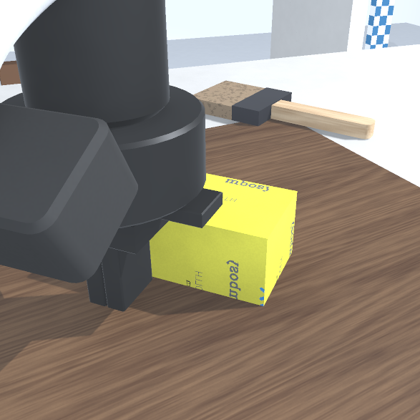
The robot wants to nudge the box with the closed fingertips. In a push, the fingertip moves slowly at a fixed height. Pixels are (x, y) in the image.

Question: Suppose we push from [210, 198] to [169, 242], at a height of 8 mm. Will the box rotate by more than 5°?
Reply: Yes
